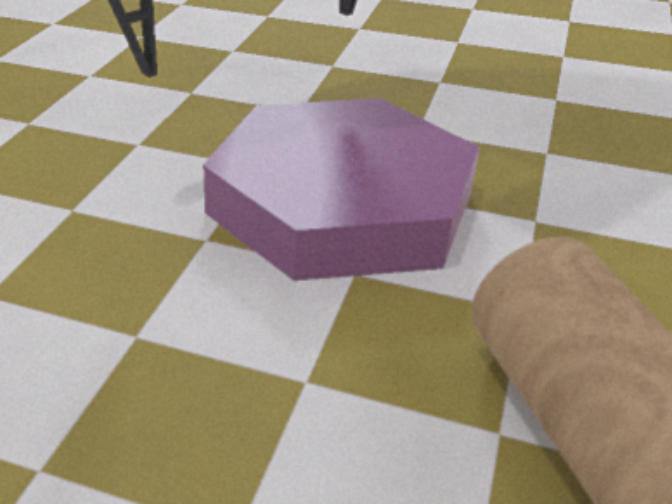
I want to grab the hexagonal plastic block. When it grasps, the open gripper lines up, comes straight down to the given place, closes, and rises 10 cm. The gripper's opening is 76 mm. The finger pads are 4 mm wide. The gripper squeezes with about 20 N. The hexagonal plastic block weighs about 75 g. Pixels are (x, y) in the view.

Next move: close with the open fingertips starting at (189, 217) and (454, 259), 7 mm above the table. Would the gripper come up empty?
Yes.
